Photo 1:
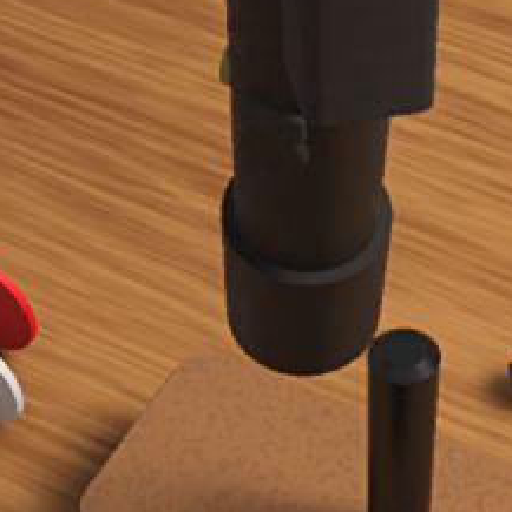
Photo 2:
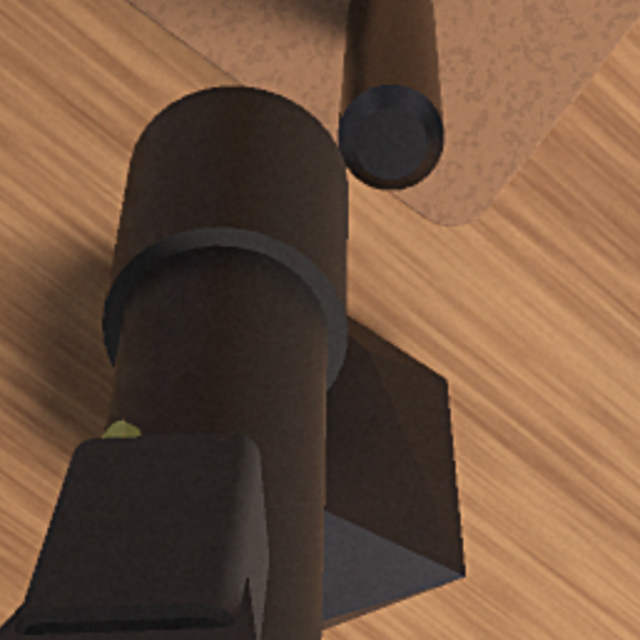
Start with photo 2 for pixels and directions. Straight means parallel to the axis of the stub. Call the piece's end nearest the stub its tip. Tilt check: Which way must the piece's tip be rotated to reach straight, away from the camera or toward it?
The tip must be rotated 11° away from the camera.

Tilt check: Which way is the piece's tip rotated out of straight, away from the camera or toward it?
The tip is rotated 11° toward the camera.

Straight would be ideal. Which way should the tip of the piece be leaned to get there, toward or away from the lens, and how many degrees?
Away from the lens, 11°

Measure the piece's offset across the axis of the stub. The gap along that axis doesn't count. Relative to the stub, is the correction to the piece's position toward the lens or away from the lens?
Toward the lens

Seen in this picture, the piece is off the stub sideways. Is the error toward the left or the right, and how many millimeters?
Toward the left, 13 mm

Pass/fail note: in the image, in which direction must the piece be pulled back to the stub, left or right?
Right

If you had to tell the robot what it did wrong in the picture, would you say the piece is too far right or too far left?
I'd say it's too far left.

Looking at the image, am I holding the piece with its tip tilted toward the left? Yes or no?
Yes

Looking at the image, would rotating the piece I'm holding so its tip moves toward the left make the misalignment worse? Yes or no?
Yes

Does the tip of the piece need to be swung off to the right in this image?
Yes.
